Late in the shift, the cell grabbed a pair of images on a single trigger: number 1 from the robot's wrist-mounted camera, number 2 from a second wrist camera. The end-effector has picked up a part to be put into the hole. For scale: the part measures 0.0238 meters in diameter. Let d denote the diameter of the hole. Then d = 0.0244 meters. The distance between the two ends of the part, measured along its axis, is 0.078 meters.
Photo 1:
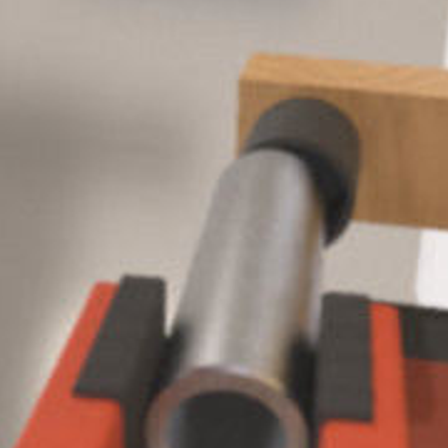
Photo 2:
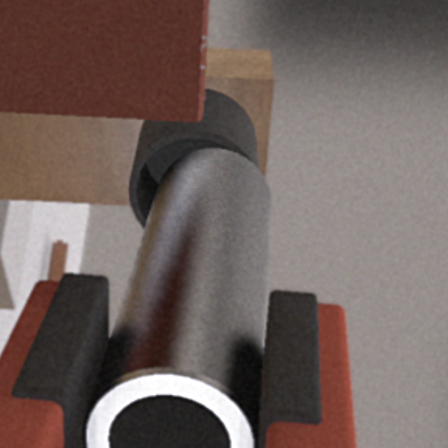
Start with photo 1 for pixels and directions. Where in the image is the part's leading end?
(269, 204)
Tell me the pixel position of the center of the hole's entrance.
(290, 199)
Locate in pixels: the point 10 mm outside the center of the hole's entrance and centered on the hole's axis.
(284, 218)
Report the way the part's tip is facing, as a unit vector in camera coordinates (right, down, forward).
[0.09, -0.50, 0.86]
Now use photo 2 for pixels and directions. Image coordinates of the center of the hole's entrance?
(194, 193)
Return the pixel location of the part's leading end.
(213, 203)
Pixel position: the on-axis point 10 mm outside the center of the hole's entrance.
(193, 214)
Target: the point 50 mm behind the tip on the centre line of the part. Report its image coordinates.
(189, 333)
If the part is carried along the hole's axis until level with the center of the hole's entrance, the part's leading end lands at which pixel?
(213, 195)
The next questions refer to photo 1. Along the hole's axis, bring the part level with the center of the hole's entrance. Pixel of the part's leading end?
(271, 196)
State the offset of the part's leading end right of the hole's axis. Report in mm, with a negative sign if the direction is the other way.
-4.0
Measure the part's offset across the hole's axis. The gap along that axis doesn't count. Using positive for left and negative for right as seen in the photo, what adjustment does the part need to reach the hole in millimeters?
-4.0 mm
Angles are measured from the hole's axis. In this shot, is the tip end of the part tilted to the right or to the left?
It's tilted to the left.
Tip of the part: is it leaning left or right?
Left.
